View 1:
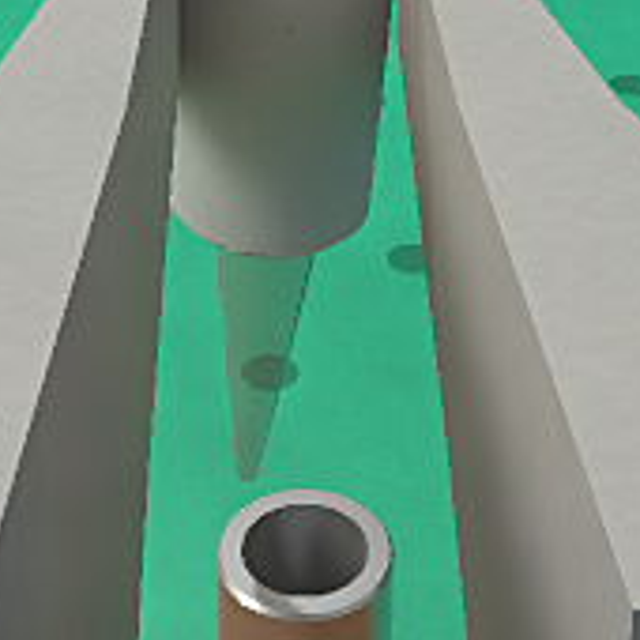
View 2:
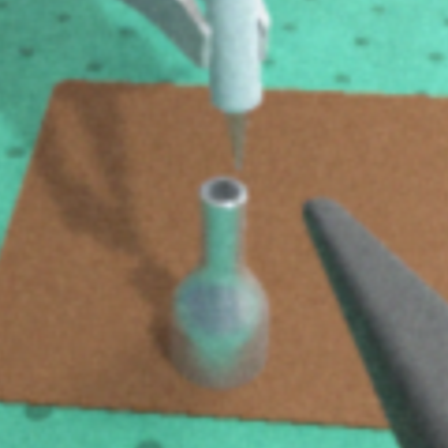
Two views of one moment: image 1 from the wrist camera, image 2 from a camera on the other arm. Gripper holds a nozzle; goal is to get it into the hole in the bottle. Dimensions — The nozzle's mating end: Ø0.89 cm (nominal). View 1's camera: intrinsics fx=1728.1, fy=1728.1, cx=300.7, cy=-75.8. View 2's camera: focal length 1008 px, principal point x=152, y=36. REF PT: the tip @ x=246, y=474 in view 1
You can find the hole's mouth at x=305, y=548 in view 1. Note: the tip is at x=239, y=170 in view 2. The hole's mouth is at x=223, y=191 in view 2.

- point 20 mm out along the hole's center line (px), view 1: x=305, y=356
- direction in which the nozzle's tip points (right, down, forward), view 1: [-0.08, 0.90, 0.42]
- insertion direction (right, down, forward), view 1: [0.00, 0.92, 0.40]
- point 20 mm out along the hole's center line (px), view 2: x=225, y=140
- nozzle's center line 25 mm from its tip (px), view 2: x=236, y=104
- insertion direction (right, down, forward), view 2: [0.01, 0.87, 0.50]
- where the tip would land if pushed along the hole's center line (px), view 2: x=238, y=189
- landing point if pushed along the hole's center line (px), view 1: x=247, y=545
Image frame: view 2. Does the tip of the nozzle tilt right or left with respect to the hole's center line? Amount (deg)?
4° right
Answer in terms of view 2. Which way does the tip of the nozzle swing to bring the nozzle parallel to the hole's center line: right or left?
left
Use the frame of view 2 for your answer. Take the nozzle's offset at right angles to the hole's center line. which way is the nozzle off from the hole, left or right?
right
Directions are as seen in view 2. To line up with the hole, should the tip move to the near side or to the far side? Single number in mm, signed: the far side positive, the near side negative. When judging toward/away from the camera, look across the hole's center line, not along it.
-1.2
